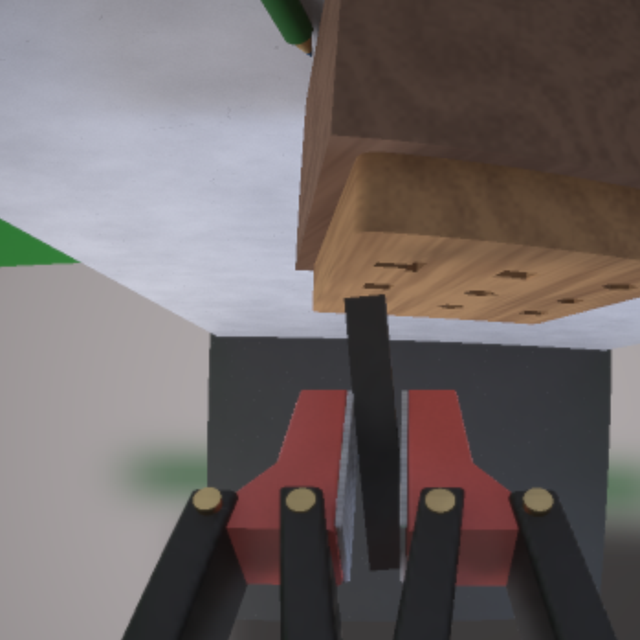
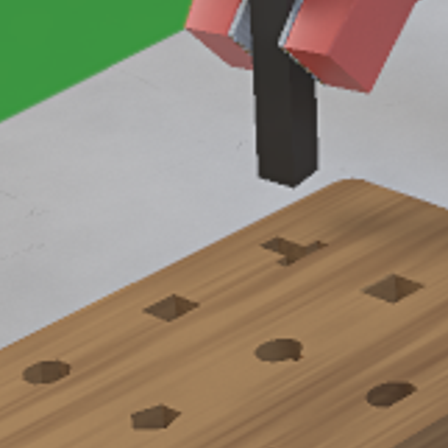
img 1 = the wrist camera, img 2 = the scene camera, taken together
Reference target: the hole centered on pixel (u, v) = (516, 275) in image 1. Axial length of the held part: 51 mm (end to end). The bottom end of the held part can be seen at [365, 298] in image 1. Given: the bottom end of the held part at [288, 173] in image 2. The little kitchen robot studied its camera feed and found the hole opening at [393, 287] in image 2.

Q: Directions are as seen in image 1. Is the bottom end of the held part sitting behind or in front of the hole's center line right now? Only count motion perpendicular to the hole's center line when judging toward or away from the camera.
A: In front
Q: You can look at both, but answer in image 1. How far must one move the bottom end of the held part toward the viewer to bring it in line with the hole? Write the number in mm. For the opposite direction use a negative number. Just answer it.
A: -17.3
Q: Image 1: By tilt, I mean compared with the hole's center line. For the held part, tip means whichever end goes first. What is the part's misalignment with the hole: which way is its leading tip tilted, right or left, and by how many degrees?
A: Left, 6 degrees
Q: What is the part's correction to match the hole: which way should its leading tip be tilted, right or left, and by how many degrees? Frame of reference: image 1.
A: Right, 6 degrees
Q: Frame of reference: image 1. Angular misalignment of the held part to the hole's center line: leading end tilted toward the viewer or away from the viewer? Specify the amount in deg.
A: 3° toward
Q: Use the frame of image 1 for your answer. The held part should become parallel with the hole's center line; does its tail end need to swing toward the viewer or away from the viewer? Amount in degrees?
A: 3° toward
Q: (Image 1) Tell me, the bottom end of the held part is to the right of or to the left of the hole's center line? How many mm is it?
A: 30.2 mm left
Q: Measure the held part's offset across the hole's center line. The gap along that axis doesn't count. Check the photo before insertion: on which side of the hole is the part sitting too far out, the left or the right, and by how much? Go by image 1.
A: The left, 30.2 mm
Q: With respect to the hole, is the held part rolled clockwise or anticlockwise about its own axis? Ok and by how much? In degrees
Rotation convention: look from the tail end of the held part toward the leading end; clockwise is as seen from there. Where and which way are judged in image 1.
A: 13° anticlockwise
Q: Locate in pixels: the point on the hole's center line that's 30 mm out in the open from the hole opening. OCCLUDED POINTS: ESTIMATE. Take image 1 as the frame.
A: [513, 414]
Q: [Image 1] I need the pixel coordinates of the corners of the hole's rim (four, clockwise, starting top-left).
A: [493, 277], [505, 270], [539, 274], [525, 280]
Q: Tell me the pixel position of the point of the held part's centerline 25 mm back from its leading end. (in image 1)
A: [377, 430]
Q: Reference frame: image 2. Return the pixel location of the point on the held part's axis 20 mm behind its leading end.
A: [284, 72]
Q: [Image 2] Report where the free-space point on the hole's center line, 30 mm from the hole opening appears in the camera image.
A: [376, 124]
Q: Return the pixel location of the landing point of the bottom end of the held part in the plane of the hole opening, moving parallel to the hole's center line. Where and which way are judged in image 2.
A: [293, 217]
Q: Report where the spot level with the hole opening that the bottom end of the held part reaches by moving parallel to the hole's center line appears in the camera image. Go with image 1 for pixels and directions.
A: [367, 254]
